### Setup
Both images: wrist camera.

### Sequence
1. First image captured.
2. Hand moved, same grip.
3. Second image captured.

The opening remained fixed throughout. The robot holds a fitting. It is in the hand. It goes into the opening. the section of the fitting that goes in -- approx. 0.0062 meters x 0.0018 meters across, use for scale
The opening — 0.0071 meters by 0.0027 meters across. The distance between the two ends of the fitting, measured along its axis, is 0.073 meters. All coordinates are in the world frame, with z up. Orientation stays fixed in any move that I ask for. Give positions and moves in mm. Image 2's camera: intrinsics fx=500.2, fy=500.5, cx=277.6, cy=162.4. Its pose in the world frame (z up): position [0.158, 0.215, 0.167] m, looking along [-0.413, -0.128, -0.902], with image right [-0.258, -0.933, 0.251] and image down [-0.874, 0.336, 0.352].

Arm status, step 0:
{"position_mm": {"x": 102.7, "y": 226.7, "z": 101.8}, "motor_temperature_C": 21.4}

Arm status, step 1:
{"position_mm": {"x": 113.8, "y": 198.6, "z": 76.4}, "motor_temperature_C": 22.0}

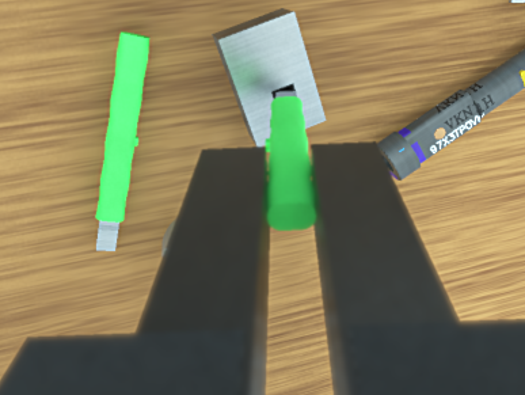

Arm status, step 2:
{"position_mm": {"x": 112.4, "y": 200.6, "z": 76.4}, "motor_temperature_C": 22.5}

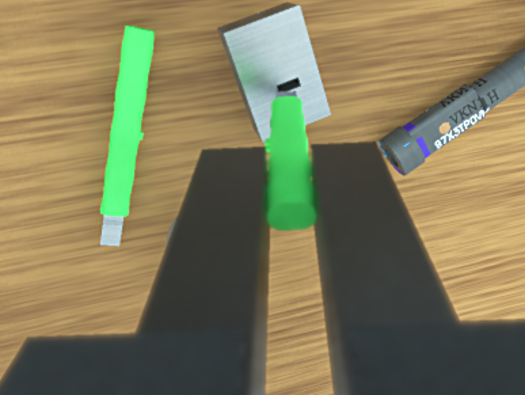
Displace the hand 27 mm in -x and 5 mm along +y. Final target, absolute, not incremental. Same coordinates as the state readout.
{"x": 85.4, "y": 205.6, "z": 76.4}
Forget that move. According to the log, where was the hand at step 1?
{"x": 113.8, "y": 198.6, "z": 76.4}
